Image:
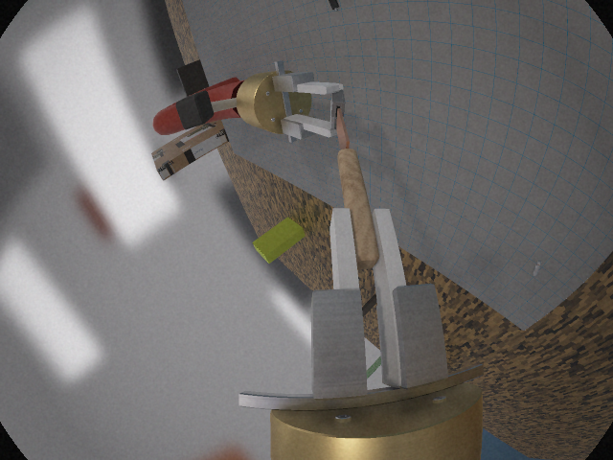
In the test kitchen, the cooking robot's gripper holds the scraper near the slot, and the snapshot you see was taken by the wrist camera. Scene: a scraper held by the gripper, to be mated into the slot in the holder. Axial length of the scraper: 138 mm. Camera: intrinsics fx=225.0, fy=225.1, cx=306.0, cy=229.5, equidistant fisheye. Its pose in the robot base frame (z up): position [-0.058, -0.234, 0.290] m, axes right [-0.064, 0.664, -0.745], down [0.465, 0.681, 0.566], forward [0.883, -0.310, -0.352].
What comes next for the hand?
Tilt the scraper's back end 5° left and 3° closer to the camera, pivoting on its leading end. Roll it 3° clockwise, as seen from its back end. Move the scraper 2.6 mm farther from the camera. Then slide it straight in.
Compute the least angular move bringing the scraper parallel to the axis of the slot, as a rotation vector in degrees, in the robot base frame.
[6, -1, 2]
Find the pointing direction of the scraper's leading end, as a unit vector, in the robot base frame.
[0.09, -0.74, -0.66]
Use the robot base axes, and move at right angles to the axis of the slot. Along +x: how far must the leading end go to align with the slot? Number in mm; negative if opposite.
2.6
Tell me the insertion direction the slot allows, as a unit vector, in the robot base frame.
[0.12, -0.67, -0.73]
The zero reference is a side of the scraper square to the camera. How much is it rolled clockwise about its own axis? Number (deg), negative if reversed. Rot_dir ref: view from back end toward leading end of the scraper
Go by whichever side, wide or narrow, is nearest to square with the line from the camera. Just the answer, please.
14
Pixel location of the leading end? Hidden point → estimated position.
(337, 116)
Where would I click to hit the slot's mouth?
(337, 118)
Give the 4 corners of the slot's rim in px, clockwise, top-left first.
(336, 105), (340, 106), (337, 130), (334, 129)
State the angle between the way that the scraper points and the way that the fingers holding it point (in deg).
0°
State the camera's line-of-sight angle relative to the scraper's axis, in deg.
29°
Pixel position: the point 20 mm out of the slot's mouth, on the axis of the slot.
(337, 128)
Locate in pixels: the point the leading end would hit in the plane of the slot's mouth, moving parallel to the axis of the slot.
(337, 115)
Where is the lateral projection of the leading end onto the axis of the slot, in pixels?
(337, 118)
